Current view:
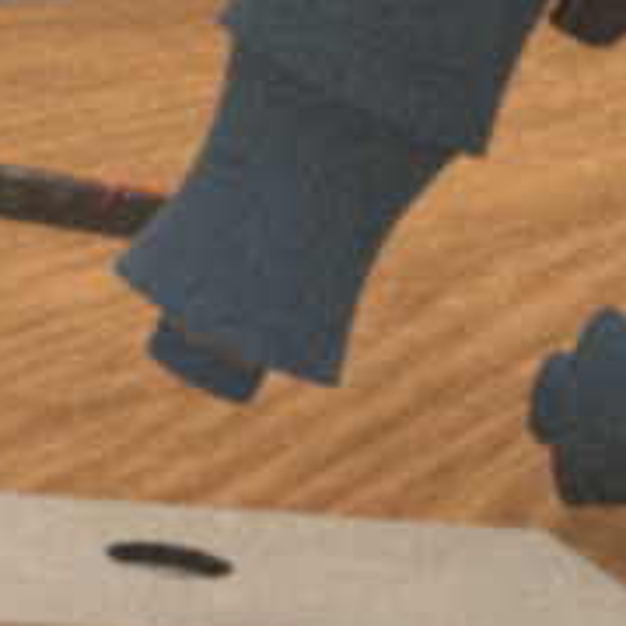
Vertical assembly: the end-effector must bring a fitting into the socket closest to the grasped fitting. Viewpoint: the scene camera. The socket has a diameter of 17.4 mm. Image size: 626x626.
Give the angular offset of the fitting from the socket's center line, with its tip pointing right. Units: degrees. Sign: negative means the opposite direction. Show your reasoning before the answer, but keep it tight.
Tip at x=197, y=377
50 mm back along its center line: x=371, y=44
If it were straight, that would be at x=248, y=5
The difference has a component of 127.5 px right
At about 7.65 px/mm, that's 127.5 / 7.65 = 16.7 mm
Its tail end leans asin(16.7 / 50) = 20° that way, so its tip points left
=> -20
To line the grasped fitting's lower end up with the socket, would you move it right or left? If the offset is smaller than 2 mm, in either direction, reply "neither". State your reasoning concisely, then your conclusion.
Tip at x=197, y=377, socket at x=169, y=559
Gap along the axis ≈ 25.0 mm
Pushed straight in, it lands at x=172, y=560
Its miss has a component of 3.4 px right
Scale that way ≈ 7.52 px/mm
Offset = 3.4 / 7.52 = 0.5 mm
=> neither
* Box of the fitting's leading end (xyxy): [146, 348, 248, 406]
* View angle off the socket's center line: 75°
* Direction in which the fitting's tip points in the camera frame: [-0.45, 0.89, 0.09]
